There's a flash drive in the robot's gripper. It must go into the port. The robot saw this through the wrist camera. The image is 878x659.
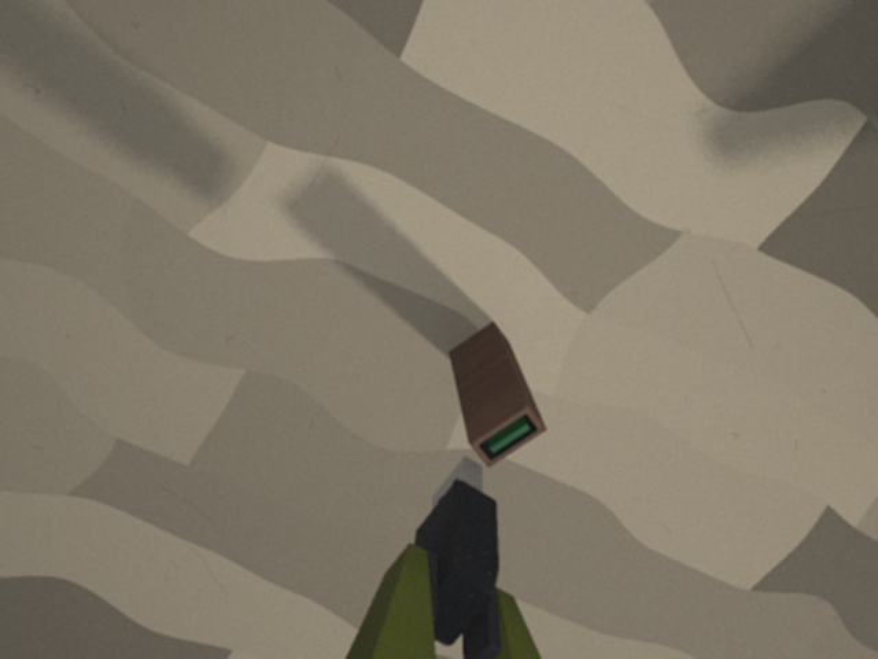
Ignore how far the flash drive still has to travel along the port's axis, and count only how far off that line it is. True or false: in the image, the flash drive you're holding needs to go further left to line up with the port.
False
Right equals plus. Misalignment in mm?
-12.5 mm
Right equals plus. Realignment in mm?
12.5 mm
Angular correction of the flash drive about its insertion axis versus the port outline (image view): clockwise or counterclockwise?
clockwise
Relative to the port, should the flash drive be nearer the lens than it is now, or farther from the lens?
Nearer
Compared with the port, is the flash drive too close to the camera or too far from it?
Too far
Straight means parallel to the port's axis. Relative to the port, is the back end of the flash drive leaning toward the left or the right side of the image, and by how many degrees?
Toward the left side, 7 degrees
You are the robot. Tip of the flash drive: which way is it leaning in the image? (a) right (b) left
a
